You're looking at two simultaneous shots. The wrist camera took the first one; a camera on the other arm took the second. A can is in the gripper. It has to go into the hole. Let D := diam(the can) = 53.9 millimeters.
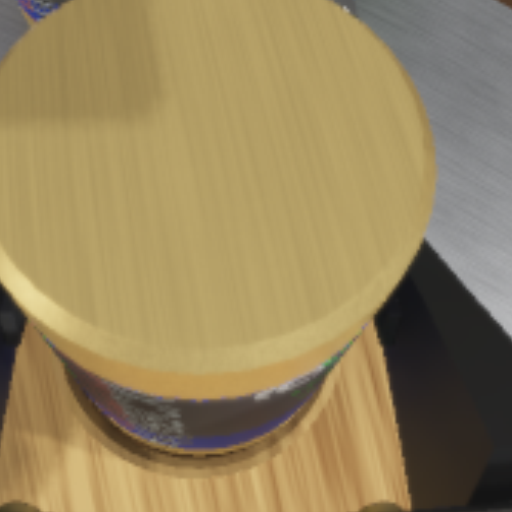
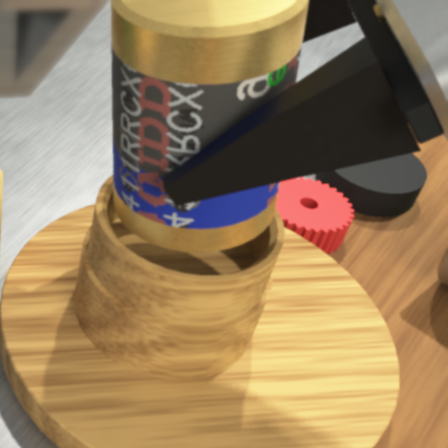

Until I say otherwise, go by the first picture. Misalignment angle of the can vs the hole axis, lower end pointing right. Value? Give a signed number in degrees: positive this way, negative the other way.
0
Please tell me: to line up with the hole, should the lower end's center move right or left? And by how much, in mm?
Left, 0.8 mm
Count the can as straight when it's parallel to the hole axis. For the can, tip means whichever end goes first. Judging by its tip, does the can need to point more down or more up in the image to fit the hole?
up
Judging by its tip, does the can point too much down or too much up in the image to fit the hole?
down
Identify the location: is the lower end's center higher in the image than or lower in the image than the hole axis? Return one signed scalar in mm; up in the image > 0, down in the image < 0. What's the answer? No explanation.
-0.5
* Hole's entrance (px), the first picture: (196, 329)
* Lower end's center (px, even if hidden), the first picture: (199, 329)
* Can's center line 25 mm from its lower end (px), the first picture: (199, 289)
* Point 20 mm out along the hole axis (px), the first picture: (195, 316)
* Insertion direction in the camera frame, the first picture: [0.00, 0.26, 0.97]
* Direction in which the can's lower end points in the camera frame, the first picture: [0.00, 0.41, 0.91]
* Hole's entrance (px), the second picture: (189, 214)
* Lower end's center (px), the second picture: (192, 203)
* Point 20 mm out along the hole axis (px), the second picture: (202, 168)
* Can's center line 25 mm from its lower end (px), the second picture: (197, 143)
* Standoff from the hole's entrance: 4.2 mm
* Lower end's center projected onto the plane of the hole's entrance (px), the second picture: (190, 213)
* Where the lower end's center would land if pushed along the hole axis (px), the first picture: (199, 331)
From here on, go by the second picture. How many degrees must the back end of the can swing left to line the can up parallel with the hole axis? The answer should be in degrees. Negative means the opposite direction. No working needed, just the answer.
-9
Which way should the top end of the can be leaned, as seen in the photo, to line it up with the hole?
Right
